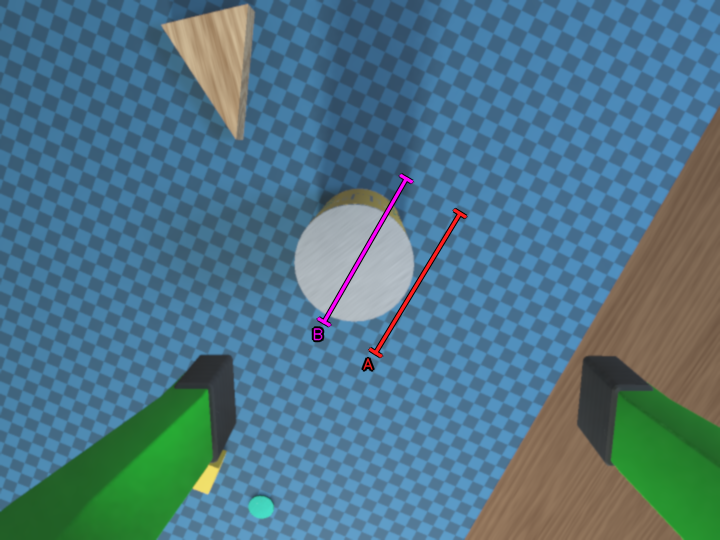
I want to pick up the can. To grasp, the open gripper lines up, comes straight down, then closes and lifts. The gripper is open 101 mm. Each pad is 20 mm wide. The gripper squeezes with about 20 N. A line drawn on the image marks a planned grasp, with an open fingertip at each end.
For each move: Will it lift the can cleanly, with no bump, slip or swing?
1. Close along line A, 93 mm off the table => No
